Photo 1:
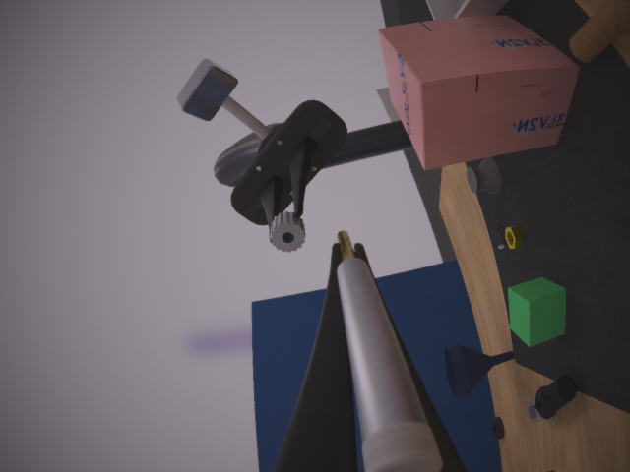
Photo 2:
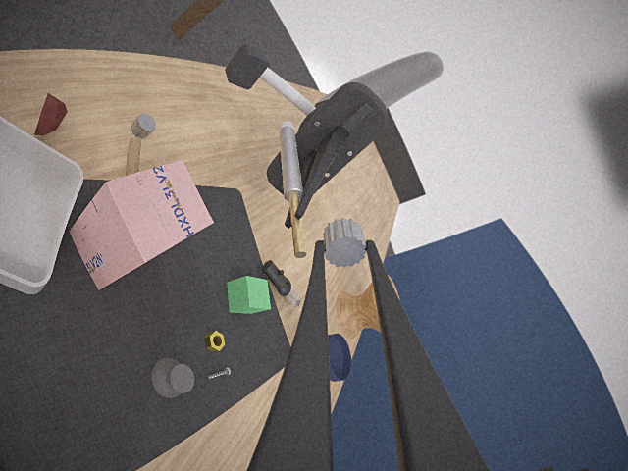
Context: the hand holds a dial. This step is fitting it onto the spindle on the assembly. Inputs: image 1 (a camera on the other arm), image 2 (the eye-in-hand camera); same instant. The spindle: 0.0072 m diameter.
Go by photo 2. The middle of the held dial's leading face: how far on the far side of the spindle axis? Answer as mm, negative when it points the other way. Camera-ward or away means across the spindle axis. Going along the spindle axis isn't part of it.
-20.3

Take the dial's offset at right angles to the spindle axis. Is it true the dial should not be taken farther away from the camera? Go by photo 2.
No
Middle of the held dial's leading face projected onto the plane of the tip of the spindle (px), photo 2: [341, 226]
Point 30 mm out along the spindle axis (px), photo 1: [338, 223]
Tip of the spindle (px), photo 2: [300, 254]
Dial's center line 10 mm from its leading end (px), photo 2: [344, 246]

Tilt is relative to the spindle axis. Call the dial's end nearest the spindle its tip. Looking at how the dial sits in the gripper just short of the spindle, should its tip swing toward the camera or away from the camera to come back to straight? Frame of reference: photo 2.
Its tip should swing 13° toward the camera.

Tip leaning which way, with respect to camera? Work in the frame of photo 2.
Away from the camera.

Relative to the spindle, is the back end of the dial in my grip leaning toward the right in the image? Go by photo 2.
No

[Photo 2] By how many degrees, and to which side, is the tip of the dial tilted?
5° to the right
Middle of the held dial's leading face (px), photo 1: [288, 237]
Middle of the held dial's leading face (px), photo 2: [343, 233]
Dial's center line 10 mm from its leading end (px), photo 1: [287, 229]
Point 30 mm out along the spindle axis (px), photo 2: [306, 300]
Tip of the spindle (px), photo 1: [342, 236]
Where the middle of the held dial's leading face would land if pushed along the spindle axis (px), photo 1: [287, 240]
